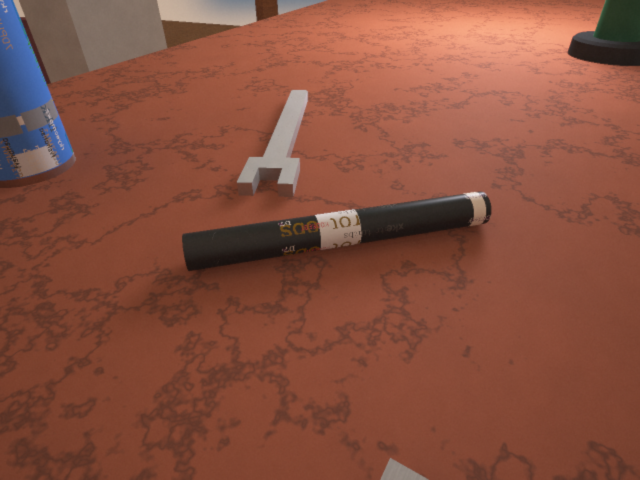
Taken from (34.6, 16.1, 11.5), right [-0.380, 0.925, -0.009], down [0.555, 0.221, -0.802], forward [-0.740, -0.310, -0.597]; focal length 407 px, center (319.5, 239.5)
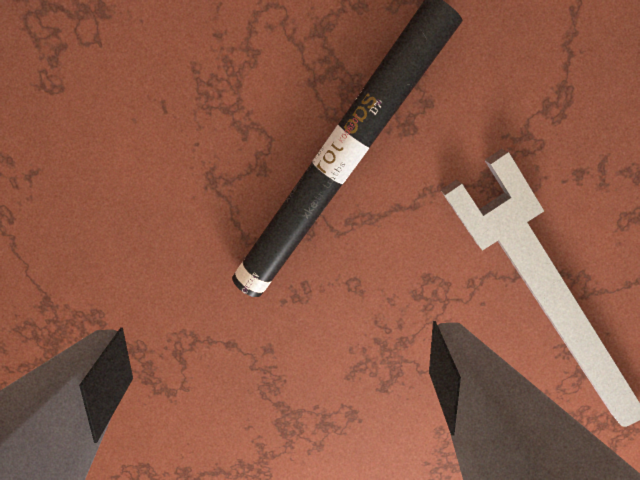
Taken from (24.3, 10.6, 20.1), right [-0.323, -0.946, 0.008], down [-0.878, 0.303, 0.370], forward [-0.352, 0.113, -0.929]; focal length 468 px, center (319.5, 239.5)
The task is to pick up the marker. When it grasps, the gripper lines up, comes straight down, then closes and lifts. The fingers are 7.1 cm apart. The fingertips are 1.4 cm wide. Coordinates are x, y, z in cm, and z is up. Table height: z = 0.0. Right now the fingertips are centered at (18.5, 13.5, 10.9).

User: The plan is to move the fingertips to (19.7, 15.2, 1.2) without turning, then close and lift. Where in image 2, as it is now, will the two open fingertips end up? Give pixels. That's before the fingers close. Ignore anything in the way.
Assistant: (165, 205) and (334, 201)

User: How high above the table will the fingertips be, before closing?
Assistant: 1.2 cm

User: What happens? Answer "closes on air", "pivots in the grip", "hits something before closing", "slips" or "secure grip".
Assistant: hits something before closing

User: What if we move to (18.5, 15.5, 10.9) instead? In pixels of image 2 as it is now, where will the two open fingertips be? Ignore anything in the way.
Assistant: (56, 375) and (352, 369)

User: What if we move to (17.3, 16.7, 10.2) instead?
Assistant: (49, 409) and (318, 403)

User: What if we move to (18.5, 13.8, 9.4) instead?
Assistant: (138, 324) and (407, 318)

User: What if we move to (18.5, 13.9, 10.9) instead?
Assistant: (113, 358) and (414, 351)
